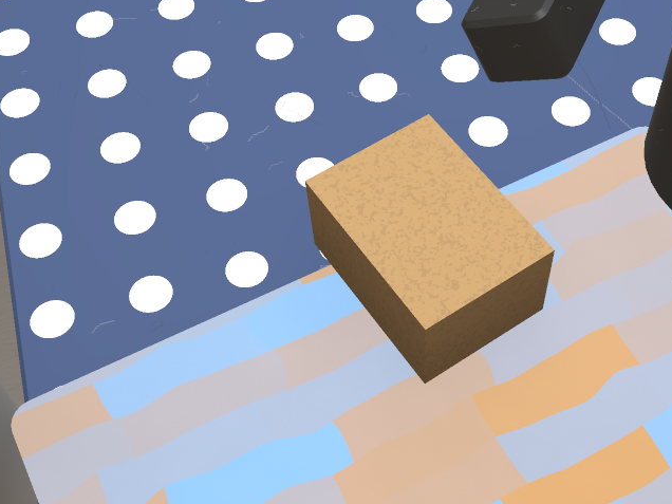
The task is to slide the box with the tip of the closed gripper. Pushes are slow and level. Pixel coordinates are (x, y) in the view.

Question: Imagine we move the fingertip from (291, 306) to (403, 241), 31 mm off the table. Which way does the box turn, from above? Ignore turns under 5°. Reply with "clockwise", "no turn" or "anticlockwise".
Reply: no turn
